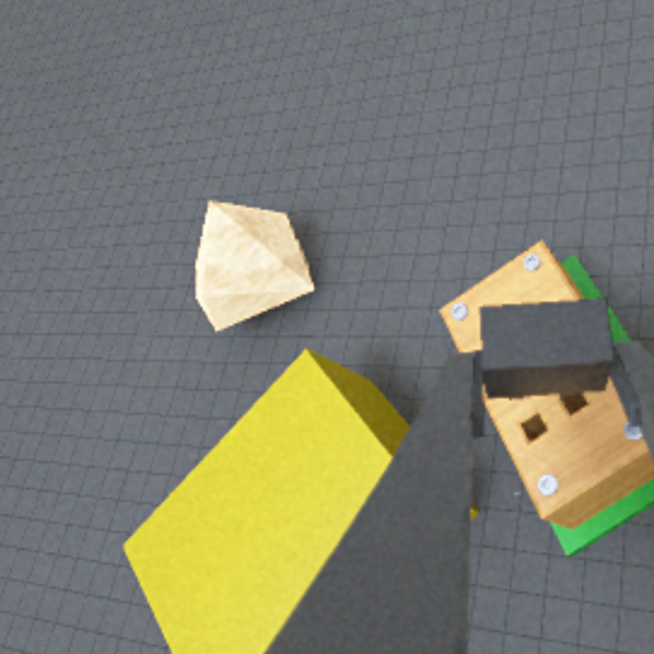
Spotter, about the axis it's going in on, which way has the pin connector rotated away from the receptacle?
Clockwise
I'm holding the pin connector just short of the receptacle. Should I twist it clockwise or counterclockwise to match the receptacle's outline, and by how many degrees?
Counterclockwise, 24 degrees.
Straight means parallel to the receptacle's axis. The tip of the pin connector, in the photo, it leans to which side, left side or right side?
left
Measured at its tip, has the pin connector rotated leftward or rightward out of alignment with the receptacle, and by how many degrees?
Leftward, 21°
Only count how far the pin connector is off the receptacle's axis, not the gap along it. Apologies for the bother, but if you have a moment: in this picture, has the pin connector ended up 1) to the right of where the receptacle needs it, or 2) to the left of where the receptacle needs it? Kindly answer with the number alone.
1
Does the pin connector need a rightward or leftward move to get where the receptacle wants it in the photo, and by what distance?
Leftward, 1 mm
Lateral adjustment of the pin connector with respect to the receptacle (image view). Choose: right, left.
Left
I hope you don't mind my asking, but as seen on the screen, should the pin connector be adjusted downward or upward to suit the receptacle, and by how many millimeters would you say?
Downward, 3 mm
